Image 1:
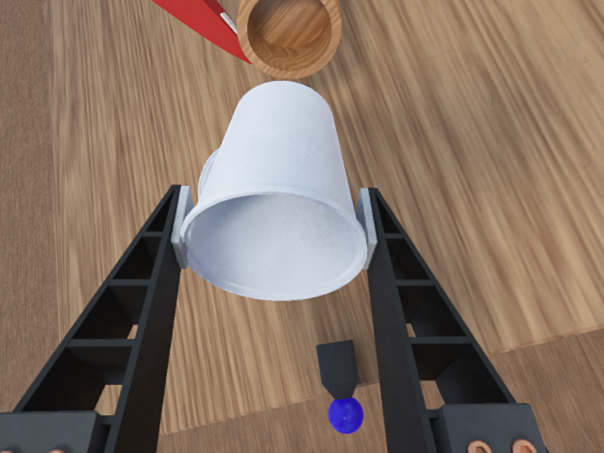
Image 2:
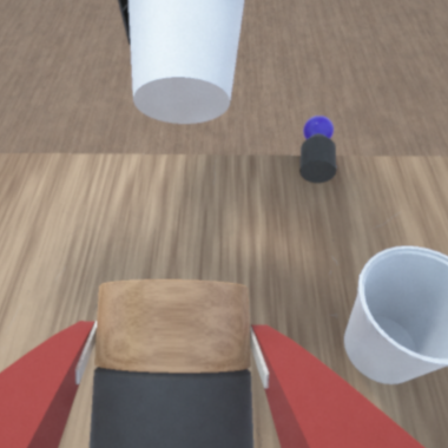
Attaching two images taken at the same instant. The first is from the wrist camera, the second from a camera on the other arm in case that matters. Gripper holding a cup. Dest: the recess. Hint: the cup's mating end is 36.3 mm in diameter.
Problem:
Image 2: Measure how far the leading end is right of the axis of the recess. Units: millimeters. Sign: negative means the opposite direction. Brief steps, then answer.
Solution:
Leading end at [181, 102], recess at [173, 287]
Gap along the axis ≈ 68.3 mm
Pushed straight in, it lands at [179, 286]
Its miss has a component of 6.3 px right
Scale that way ≈ 3.01 px/mm
Offset = 6.3 / 3.01 = 2.1 mm
Answer: 2.1
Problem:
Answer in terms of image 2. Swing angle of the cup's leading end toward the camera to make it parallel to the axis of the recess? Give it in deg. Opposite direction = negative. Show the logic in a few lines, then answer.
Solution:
Leading end at [181, 102]
30 mm back along its center line: [184, 33]
If it were straight, that would be at [182, 35]
The difference has a component of 2.2 px toward the camera
At about 1.71 px/mm, that's 2.2 / 1.71 = 1.3 mm
Its back end leans asin(1.3 / 30) = 2° that way, so its leading end points away from the camera
Answer: 2
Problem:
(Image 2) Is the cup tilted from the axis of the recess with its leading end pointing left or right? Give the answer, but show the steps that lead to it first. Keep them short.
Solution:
Leading end at [181, 102]
30 mm back along its center line: [184, 33]
If it were straight, that would be at [182, 35]
The difference has a component of 2.6 px right
At about 2.52 px/mm, that's 2.6 / 2.52 = 1.0 mm
Its back end leans asin(1.0 / 30) = 2° that way, so its leading end points left
Answer: Left
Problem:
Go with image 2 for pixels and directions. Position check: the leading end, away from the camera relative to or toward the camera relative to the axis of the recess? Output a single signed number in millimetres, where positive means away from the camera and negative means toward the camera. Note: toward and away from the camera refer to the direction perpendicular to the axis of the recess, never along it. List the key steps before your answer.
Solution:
Image 2: leading end at [181, 102], recess at [173, 287]
Image 1: leading end at [284, 125], recess at [289, 32]
Let g be the gap along the axis, d the offset away from image 2's camera, and s the offset to the right in image 2
s ≈ 2.1 mm
In image 2 it looks 68.2 mm out along the axis: 1.0 g - 0.09 d = 68.2
In image 1 it looks -3.0 mm across the axis (right is positive): 0.73 d - 0.68 s = -3.0
Solving: g = 68.0 mm, d = -2.2 mm
Answer: -2.2
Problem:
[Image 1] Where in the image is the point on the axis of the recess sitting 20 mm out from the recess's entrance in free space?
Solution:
[290, 55]
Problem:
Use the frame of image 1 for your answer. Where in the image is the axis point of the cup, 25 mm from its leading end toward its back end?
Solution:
[280, 173]
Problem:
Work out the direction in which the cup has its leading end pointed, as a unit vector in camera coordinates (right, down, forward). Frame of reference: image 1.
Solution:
[0.02, -0.78, 0.63]
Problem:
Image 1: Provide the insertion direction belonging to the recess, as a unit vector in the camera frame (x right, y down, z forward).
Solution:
[-0.03, -0.78, 0.62]
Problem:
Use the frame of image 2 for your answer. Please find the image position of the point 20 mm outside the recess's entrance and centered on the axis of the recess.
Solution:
[174, 229]
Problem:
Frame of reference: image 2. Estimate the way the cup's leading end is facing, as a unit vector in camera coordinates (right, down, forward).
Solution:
[-0.05, 0.97, -0.24]
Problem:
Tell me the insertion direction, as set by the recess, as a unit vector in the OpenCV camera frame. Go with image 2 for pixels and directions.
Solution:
[-0.01, 0.96, -0.28]
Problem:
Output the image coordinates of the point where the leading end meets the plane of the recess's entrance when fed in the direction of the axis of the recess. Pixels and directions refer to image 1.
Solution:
[283, 32]
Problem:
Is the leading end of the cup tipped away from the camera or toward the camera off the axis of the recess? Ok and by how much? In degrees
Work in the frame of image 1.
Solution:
0°
